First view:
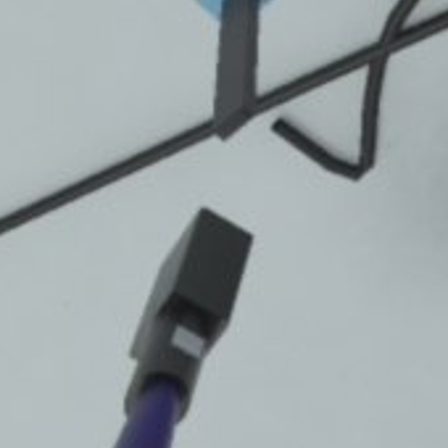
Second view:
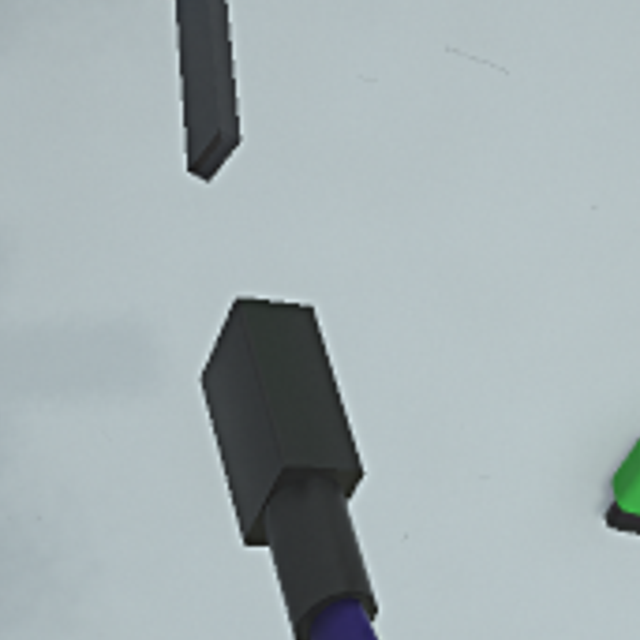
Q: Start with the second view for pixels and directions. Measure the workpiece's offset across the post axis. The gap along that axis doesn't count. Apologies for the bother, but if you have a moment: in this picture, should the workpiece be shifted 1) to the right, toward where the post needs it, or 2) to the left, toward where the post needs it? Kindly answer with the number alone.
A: 2

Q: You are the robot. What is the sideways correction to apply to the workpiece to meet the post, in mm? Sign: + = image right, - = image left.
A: -2.0 mm

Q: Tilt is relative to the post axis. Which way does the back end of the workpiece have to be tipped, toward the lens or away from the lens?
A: Toward the lens

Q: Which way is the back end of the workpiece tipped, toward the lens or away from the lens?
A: Away from the lens

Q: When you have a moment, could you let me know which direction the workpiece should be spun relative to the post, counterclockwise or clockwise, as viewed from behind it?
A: Clockwise

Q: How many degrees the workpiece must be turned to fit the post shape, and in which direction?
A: 15° clockwise

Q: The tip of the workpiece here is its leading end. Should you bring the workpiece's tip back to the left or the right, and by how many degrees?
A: The right, 8°
